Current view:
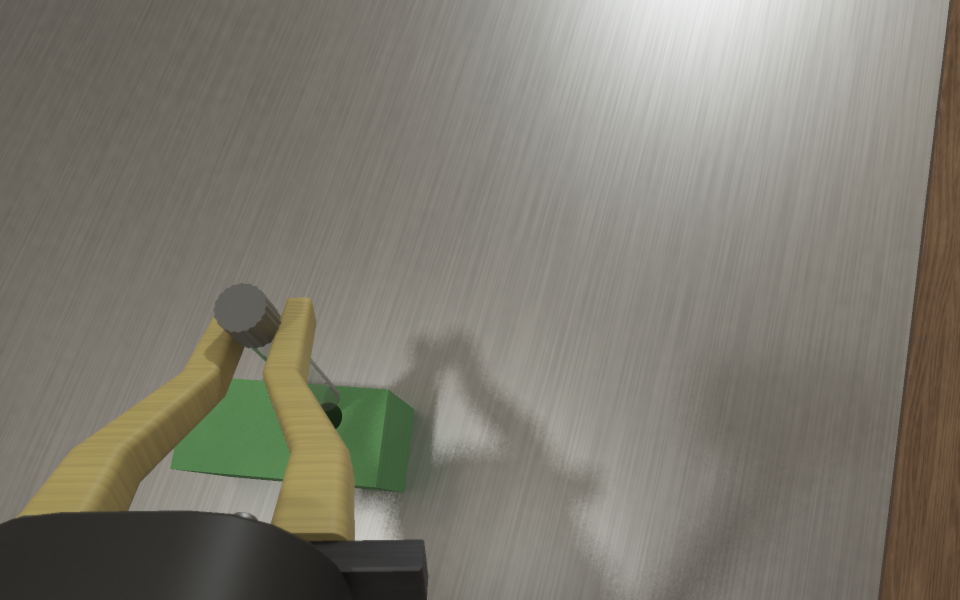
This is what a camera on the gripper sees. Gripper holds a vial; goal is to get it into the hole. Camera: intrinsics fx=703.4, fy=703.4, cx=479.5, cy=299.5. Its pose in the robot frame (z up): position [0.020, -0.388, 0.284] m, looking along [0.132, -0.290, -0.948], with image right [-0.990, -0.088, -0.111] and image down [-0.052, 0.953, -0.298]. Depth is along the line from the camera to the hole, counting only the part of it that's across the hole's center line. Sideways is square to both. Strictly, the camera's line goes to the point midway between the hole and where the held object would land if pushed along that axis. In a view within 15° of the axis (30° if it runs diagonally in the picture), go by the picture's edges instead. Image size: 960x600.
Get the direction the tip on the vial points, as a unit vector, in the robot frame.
[0.07, 0.09, -0.99]

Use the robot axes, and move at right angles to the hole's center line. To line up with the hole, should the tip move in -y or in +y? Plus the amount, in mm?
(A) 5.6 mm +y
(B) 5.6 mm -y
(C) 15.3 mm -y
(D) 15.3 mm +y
A

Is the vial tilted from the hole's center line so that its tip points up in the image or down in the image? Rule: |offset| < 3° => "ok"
Down

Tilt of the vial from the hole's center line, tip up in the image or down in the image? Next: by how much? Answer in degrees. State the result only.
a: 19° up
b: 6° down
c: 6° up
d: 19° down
b

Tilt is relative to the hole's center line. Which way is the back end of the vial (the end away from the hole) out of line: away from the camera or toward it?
Toward it

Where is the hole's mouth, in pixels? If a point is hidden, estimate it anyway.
[327, 417]

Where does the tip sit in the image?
[325, 398]

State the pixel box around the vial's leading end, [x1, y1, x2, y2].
[313, 385, 338, 411]

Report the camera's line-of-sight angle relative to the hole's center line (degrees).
20°

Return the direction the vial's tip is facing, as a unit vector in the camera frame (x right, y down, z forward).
[0.03, 0.38, 0.93]

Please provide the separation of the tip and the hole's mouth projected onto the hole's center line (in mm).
6.9 mm

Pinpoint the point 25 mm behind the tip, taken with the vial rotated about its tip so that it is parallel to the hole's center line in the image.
[300, 384]

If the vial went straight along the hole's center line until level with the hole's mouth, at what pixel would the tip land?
[332, 401]
